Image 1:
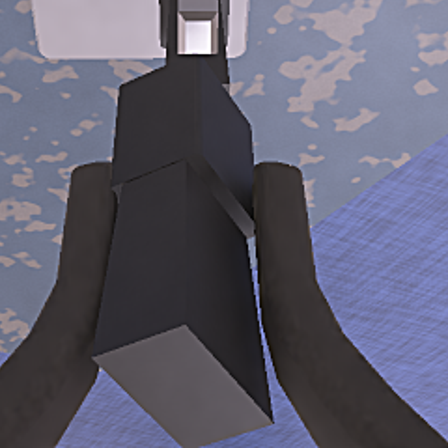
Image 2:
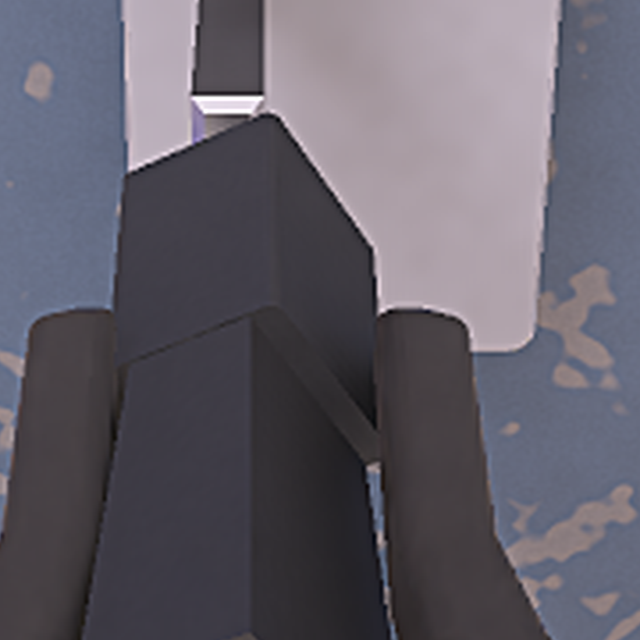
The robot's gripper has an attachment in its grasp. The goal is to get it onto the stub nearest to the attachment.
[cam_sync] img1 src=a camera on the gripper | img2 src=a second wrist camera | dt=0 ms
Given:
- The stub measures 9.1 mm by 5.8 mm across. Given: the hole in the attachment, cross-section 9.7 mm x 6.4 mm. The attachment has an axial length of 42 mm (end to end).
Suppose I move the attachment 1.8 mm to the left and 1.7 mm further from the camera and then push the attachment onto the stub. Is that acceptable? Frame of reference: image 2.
Not yet. Tilt the attachment's back end 9.2 deg nearer to the camera, pivoting on its leading end. Twist it 29.4 deg clockwise, as seen from its back end. Then make that move, and guide it straight on.
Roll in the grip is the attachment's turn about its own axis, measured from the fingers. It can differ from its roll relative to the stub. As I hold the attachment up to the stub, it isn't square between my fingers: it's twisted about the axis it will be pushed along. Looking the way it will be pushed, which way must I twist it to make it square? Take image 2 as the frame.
Clockwise
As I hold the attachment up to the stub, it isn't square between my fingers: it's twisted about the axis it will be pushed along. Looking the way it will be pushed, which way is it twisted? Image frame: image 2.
Counterclockwise
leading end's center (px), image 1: (185, 106)
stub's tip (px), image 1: (198, 38)
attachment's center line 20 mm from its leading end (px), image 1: (185, 219)
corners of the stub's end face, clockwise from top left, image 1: (185, 21), (211, 21), (210, 54), (185, 54)
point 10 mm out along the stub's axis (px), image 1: (199, 91)
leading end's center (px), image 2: (250, 214)
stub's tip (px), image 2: (227, 152)
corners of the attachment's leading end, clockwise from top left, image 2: (118, 174), (273, 106), (378, 253), (228, 314)
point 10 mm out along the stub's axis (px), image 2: (224, 223)
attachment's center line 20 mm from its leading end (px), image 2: (250, 430)
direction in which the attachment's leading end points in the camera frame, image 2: [0.00, -0.54, 0.84]
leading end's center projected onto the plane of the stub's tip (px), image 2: (251, 134)
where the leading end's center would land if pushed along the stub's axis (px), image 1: (185, 45)
